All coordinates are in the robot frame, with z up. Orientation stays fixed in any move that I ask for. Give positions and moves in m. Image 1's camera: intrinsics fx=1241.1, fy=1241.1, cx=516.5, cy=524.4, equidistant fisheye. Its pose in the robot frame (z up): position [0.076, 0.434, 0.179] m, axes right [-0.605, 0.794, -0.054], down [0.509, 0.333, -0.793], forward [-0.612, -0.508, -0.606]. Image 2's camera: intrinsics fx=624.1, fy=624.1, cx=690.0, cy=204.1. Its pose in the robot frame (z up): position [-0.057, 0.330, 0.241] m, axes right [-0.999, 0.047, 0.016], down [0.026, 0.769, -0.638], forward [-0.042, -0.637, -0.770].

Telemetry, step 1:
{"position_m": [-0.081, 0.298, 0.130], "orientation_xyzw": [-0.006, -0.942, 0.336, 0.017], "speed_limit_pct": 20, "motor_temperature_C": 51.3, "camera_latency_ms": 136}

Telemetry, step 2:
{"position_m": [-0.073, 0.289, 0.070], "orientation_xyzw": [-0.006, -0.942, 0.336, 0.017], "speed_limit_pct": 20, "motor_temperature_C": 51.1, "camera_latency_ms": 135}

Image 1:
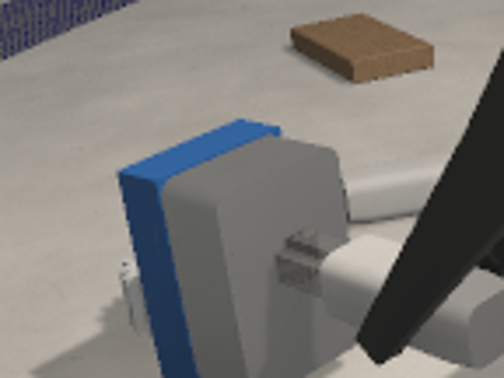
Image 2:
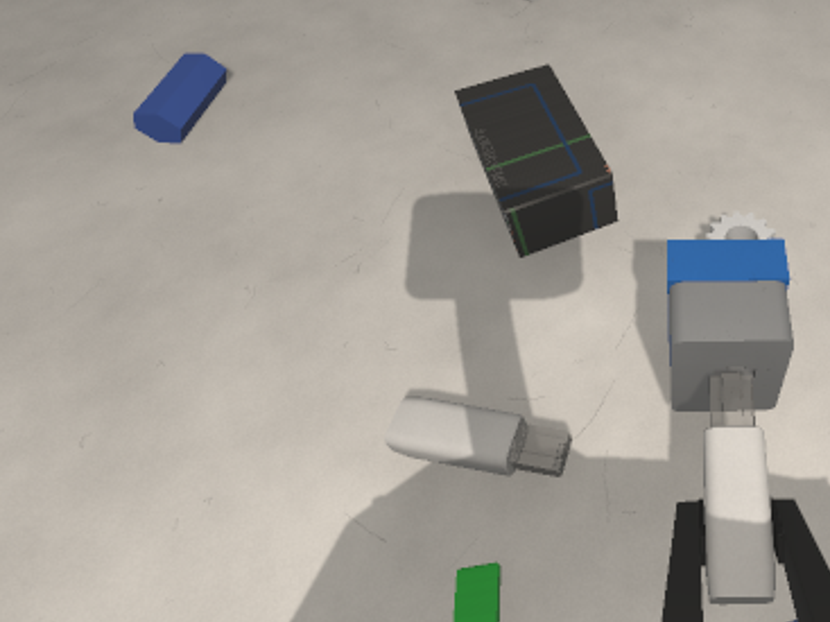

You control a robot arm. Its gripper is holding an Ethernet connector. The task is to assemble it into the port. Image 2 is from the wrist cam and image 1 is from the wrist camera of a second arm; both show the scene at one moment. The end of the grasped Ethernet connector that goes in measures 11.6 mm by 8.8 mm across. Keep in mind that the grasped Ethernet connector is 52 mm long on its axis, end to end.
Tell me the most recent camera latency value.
135 ms

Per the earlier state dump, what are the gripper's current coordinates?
[-0.073, 0.289, 0.070]

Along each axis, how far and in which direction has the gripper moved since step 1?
[0.008, -0.009, -0.060]
